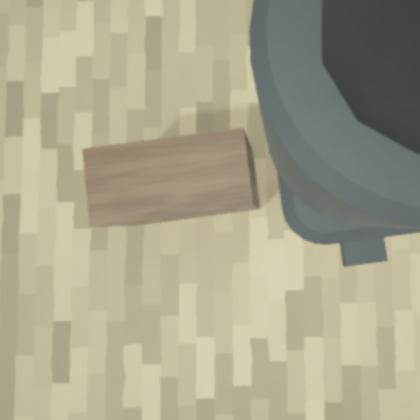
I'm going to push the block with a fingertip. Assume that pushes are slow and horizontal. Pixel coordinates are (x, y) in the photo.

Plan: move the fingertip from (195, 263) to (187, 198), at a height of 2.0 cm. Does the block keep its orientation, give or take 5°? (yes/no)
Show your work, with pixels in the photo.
In the photo, it goes mostly up.
The center of mass is at (183, 182). Projected to the push's height, it's at (187, 184).
The push's line passes through the center of mass.
Pushing up, through the center of mass, slides it with almost no turn.
Answer: yes
